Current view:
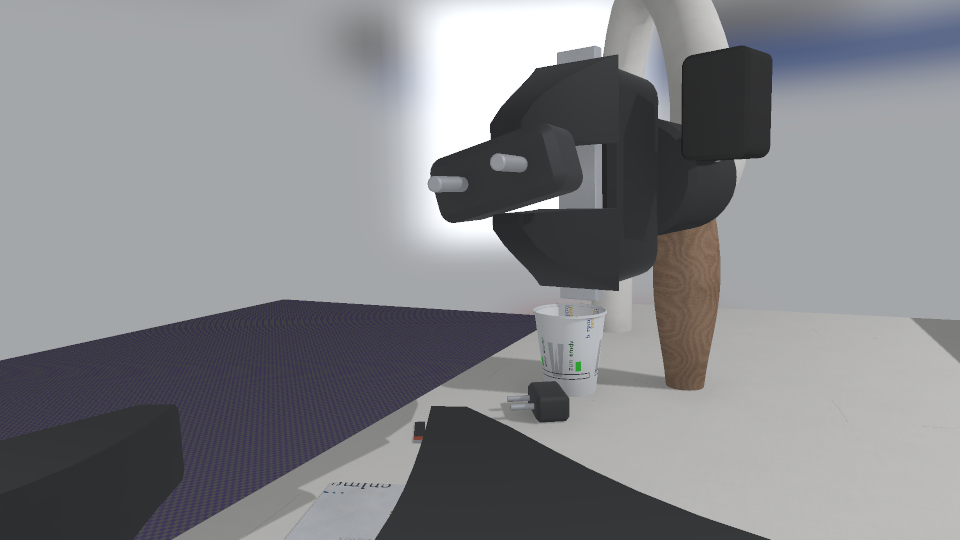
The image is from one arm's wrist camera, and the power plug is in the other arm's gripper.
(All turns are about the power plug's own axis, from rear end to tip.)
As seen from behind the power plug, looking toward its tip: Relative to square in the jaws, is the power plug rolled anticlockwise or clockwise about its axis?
clockwise

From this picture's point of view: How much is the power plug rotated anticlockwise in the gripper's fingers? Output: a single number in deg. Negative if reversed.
14.9
